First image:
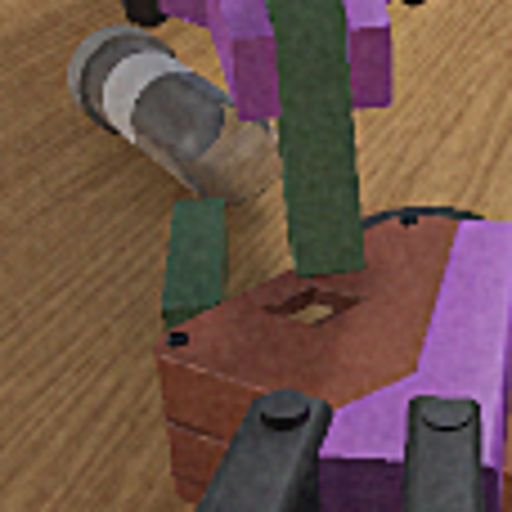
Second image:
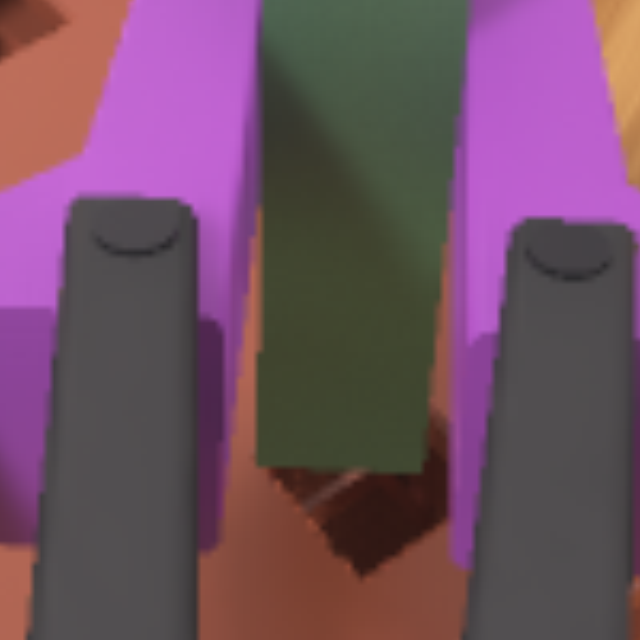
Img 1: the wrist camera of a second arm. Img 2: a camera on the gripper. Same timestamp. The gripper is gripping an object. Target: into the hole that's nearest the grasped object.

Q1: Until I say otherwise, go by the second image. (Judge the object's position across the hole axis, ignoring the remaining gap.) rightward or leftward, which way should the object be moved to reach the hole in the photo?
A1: rightward
